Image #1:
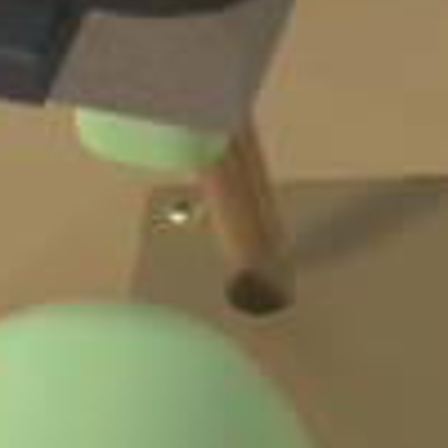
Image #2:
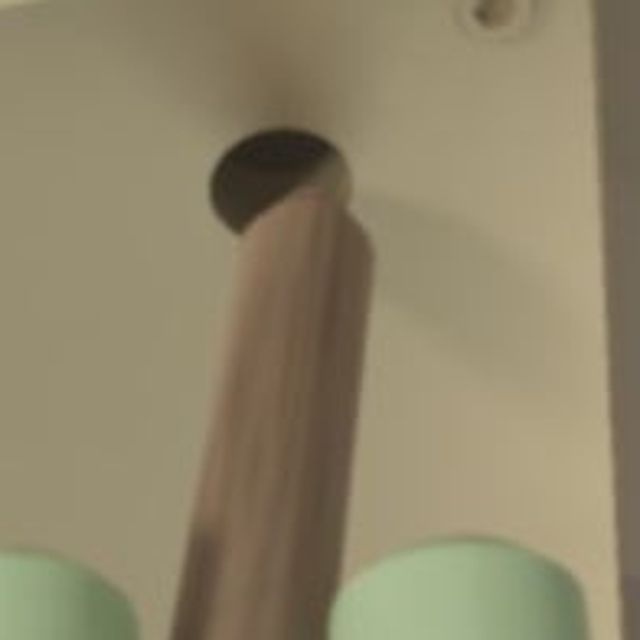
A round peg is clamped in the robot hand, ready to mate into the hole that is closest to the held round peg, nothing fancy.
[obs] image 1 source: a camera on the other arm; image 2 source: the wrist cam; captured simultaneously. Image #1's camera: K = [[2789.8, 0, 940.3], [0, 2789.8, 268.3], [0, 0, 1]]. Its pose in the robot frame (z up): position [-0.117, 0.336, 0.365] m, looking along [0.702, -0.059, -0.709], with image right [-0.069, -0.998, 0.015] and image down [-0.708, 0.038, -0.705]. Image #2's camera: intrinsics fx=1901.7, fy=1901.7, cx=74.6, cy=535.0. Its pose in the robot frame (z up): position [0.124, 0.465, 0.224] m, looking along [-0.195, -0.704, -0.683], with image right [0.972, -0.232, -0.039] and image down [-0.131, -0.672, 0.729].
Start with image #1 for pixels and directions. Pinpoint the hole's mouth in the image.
(262, 288)
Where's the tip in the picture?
(259, 261)
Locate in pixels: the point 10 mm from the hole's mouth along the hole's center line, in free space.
(249, 227)
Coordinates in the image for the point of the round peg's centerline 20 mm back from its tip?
(227, 153)
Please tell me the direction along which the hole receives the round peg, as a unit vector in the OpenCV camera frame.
[-0.01, 0.70, 0.71]
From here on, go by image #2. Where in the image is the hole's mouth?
(280, 188)
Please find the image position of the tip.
(314, 207)
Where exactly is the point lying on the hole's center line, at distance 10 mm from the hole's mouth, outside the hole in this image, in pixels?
(286, 295)
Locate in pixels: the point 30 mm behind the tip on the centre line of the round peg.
(258, 591)
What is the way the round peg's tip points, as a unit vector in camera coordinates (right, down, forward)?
[0.17, -0.73, 0.66]
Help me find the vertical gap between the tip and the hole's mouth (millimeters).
3 mm
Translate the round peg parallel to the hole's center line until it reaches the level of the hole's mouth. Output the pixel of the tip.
(312, 181)
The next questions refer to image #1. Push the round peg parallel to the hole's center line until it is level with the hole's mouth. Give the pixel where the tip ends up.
(263, 276)
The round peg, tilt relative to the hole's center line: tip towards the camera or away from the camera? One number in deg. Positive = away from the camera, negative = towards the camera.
+7
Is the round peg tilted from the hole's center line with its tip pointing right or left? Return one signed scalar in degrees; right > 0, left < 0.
+2
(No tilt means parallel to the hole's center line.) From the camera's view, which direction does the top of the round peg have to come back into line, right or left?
Right
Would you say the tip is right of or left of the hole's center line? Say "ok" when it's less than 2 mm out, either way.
ok
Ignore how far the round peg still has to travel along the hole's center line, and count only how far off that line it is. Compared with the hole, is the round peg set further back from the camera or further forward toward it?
Further back
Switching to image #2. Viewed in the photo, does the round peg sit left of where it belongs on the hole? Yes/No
No
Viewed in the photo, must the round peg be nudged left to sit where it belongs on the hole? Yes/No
Yes
